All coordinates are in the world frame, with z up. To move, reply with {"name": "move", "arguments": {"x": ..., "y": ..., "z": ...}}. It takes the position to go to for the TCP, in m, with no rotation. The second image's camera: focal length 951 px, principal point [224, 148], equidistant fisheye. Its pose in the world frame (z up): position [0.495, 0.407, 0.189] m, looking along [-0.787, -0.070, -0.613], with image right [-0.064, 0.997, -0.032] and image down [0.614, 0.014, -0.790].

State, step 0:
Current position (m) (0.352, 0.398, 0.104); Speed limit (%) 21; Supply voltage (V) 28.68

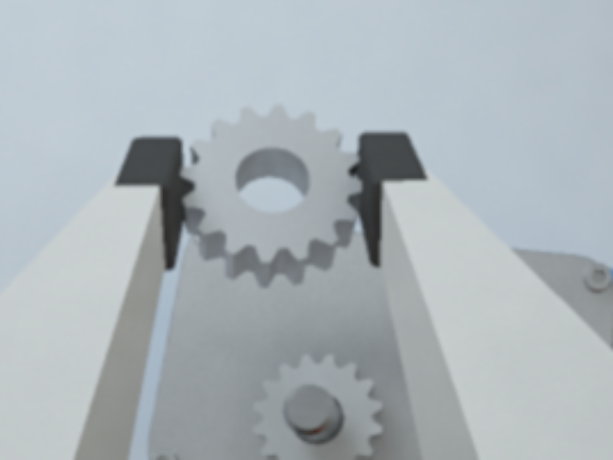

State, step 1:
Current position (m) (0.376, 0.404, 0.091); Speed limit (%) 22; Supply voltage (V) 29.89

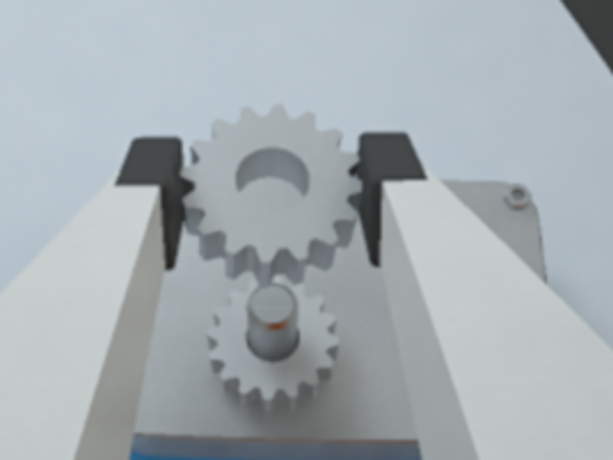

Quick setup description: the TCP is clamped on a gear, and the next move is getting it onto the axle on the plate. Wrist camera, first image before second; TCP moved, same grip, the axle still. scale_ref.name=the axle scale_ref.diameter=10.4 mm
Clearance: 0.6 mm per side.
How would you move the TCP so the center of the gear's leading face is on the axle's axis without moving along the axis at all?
{"name": "move", "arguments": {"x": 0.377, "y": 0.404, "z": 0.091}}

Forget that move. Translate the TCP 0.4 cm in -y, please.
{"name": "move", "arguments": {"x": 0.376, "y": 0.400, "z": 0.091}}
